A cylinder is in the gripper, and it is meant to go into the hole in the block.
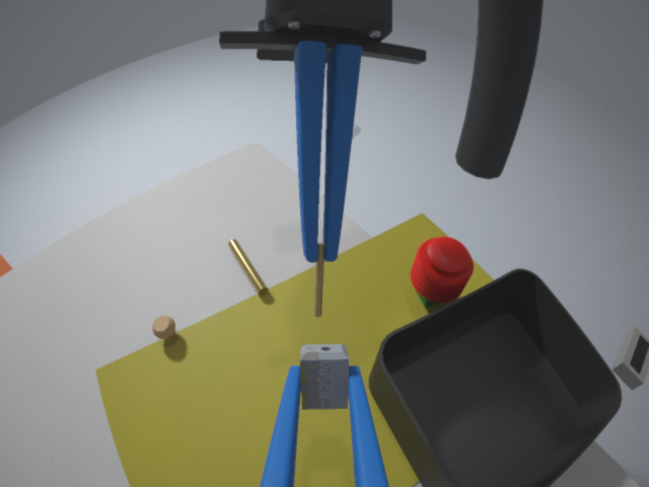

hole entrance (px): (325, 348)
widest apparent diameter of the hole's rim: 10 px
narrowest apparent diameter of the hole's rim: 4 px
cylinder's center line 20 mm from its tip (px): (319, 278)
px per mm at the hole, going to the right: 2.2
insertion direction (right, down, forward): [0.01, 0.99, 0.11]
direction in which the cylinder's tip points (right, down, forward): [-0.05, 0.97, 0.25]
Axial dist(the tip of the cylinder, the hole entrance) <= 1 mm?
no
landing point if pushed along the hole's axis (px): (317, 332)
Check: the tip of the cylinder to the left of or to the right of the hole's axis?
left
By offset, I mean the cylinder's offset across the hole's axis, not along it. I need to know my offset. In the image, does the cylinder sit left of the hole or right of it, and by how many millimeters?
Left of it, 3.8 mm
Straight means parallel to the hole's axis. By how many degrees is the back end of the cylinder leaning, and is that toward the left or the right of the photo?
3°, toward the right.
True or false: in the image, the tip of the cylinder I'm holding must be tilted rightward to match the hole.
True
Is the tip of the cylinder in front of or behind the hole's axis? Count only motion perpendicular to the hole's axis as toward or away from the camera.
behind
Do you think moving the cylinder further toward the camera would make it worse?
No
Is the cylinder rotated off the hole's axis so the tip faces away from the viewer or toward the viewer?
away
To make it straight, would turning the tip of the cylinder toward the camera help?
Yes
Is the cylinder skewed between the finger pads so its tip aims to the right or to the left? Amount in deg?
1° left
